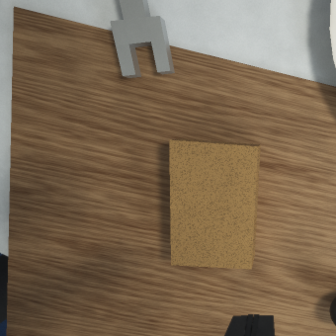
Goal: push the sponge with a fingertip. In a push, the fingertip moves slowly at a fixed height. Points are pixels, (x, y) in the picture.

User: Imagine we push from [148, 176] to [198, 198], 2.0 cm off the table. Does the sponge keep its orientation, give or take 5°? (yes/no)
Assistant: yes
